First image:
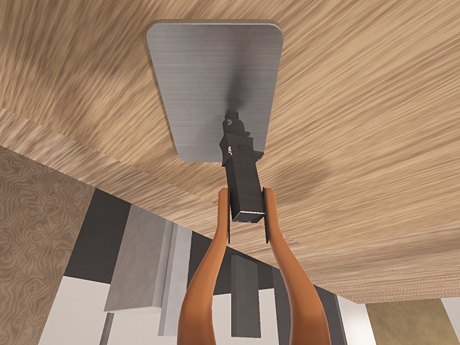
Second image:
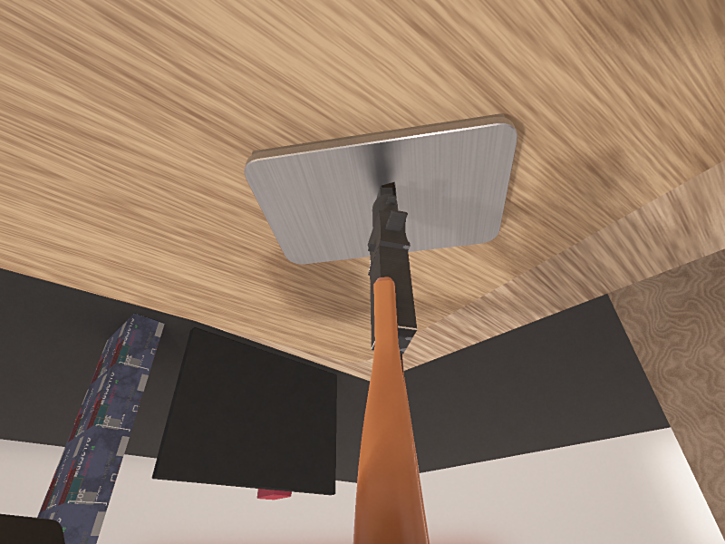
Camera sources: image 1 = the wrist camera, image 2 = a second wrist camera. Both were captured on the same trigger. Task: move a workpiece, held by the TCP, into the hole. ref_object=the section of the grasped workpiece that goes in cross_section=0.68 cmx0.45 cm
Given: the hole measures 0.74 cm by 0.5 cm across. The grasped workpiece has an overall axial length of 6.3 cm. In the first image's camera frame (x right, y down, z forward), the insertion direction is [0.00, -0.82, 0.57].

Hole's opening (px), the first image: (232, 116)
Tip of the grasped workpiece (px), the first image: (231, 114)
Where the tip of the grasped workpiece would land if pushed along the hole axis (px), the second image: (383, 193)
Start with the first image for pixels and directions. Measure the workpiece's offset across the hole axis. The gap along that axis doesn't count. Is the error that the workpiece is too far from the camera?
No
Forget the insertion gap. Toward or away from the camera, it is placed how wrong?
Too much toward the camera
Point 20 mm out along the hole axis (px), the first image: (232, 142)
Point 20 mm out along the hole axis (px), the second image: (392, 231)
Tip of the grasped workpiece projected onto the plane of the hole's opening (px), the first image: (231, 113)
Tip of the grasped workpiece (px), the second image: (383, 193)
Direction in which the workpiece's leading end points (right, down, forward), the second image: [0.00, -0.73, 0.68]
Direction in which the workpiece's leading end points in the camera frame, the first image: [-0.11, -0.81, 0.57]
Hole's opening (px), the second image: (388, 190)
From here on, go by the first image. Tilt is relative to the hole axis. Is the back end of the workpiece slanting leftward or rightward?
It slants rightward.
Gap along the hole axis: 0.5 mm
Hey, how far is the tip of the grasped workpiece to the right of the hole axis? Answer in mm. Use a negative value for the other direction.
-0.7
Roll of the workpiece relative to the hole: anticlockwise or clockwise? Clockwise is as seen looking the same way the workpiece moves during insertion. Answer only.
Clockwise
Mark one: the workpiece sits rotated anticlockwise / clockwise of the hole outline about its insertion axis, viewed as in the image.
clockwise
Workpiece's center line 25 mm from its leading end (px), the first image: (237, 148)
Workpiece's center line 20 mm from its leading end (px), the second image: (386, 229)
